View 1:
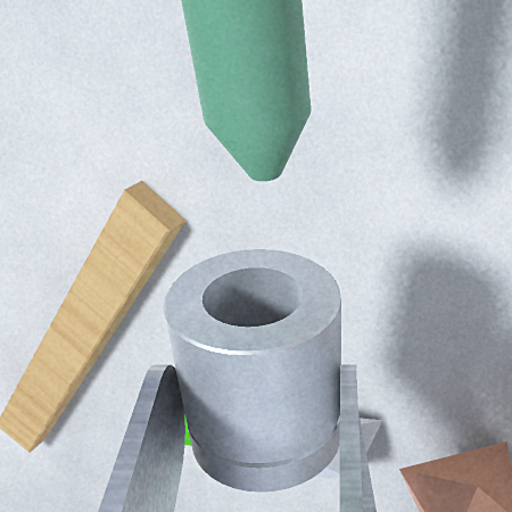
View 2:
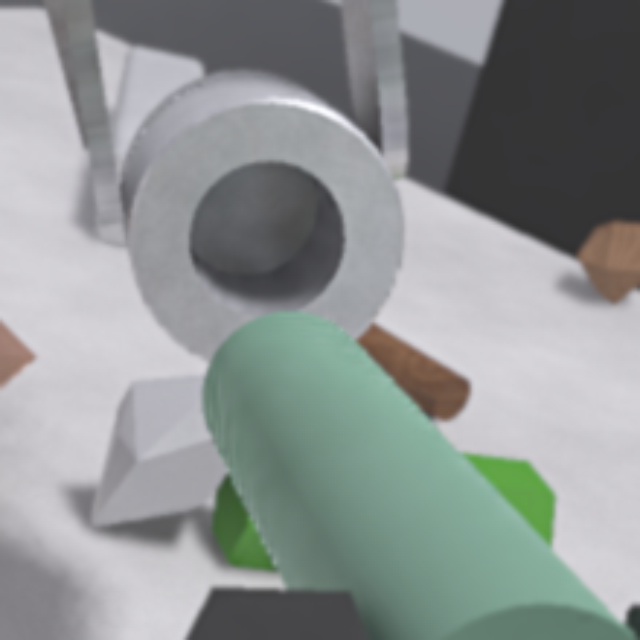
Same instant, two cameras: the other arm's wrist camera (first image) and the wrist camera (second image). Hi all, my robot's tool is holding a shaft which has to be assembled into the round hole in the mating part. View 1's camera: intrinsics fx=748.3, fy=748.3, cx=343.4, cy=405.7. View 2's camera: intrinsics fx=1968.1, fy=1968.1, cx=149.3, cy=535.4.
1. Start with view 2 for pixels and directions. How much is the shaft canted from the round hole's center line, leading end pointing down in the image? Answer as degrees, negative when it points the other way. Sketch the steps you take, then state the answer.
Leading end at (271,373)
50 mm back along its center line: (380,529)
If it were straight, that would be at (344,540)
The difference has a component of 9.6 px up in the image
At about 13.52 px/mm, that's 9.6 / 13.52 = 0.7 mm
Its tail end leans asin(0.7 / 50) = 1° that way, so its leading end points down in the image
=> 1

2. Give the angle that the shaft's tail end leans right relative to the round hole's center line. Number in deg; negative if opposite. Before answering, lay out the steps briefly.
Leading end at (271,373)
50 mm back along its center line: (380,529)
If it were straight, that would be at (344,540)
The difference has a component of 35.5 px right
At about 14.15 px/mm, that's 35.5 / 14.15 = 2.5 mm
Its tail end leans asin(2.5 / 50) = 3° that way, so its leading end points left
=> 3

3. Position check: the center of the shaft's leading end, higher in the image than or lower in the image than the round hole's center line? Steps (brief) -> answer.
Leading end at (271,373), round hole at (267,240)
Gap along the axis ≈ 15.8 mm
Pushed straight in, it lands at (255,337)
Its miss has a component of 97.4 px down in the image
Scale that way ≈ 9.77 px/mm
Offset = 97.4 / 9.77 = 10.0 mm
=> Lower

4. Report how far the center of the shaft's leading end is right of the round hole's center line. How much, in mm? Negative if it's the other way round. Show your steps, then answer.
Leading end at (271,373), round hole at (267,240)
Gap along the axis ≈ 15.8 mm
Pushed straight in, it lands at (255,337)
Its miss has a component of 10.0 px left
Scale that way ≈ 9.84 px/mm
Offset = 10.0 / 9.84 = 1.0 mm
=> -1.0

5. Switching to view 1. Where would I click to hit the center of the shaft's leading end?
(265,173)

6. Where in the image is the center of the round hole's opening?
(252,295)

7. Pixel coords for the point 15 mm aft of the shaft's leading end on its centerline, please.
(252,73)

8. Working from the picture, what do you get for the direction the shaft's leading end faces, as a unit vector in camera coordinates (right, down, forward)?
[0.05, 0.71, 0.70]

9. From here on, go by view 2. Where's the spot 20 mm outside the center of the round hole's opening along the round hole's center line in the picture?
(289,277)

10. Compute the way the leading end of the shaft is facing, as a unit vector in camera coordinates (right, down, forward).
[-0.09, -0.30, 0.95]

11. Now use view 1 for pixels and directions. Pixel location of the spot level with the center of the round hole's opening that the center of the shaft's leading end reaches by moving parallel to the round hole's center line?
(272,261)
